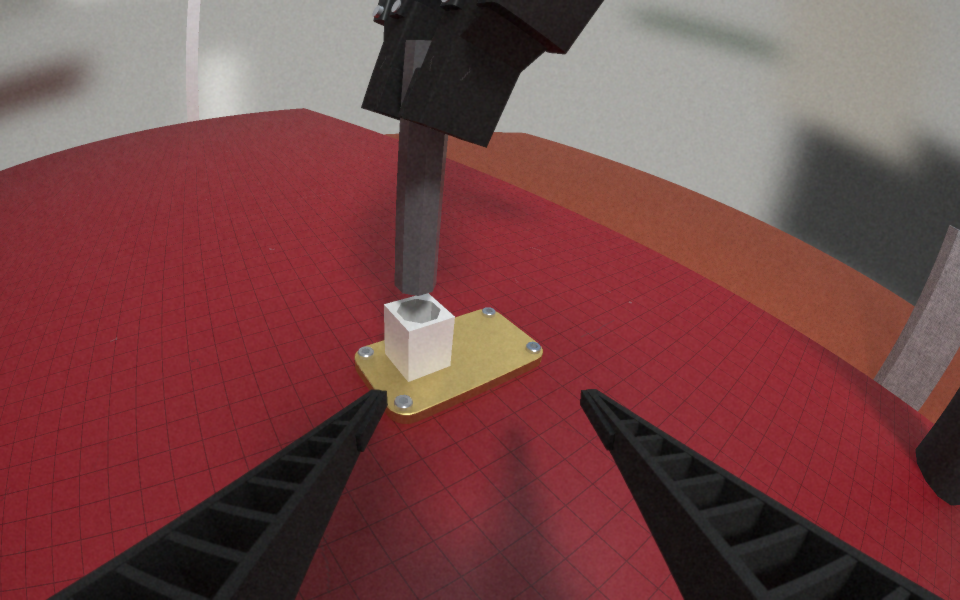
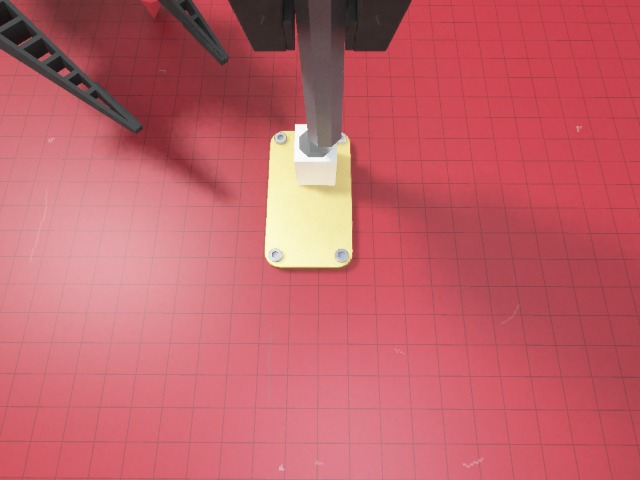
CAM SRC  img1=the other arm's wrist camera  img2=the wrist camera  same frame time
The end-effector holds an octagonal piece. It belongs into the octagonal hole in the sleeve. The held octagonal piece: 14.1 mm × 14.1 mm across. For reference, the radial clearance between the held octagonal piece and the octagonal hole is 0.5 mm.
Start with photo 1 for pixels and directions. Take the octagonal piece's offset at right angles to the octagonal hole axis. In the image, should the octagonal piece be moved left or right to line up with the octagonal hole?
Right

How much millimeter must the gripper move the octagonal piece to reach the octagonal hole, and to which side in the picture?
1.6 mm to the right

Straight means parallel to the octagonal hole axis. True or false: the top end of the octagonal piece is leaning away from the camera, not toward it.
False

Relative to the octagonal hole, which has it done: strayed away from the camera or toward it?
away

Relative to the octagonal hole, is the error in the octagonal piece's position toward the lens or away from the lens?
Away from the lens

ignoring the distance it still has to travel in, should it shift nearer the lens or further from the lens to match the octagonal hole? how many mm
nearer the lens, 3.7 mm
